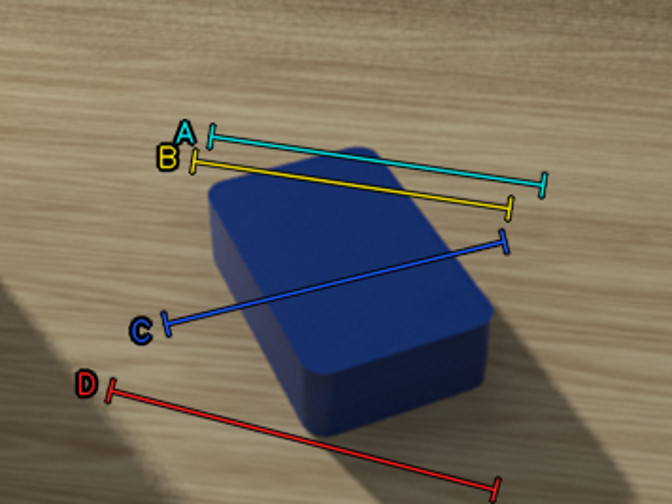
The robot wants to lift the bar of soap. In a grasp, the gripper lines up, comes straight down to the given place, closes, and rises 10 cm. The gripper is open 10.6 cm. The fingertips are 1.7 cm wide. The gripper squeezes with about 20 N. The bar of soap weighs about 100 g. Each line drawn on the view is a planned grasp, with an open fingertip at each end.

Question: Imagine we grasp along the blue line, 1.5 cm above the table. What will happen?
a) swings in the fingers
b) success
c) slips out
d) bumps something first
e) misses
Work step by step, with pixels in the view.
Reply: Open fingertips: (166, 324) and (504, 241)
Way in: clear.
The fingers overlap it by 1.1 cm from their tips.
Width at the pads: 5.7 cm
Once gripped, the pads press on it head-on.
Weight: about 100 g
Center of mass: (342, 280), 0.2 cm horizontally from the middle of where it's gripped
The pads can hold that.
Answer: b
